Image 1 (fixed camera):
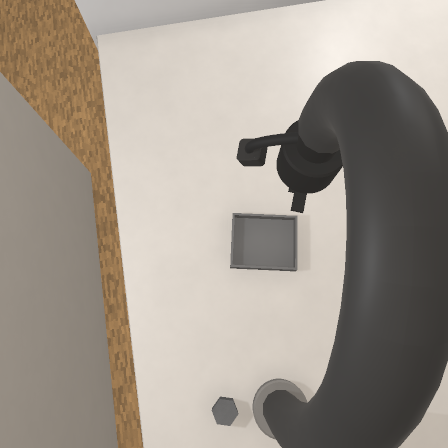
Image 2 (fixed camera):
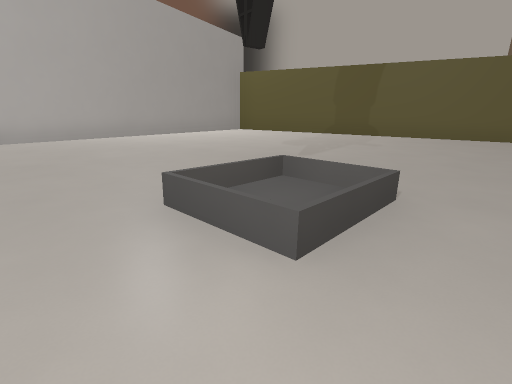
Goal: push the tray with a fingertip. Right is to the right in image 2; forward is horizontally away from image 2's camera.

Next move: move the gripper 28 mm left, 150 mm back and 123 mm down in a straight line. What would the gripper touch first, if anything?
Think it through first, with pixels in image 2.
Path of the gripper's tip: [254, 47] to [177, 296]
Height above the table: 107 mm to -16 mm
After 138 mm, a finger hits the tray at [209, 183].
Answer: The tray
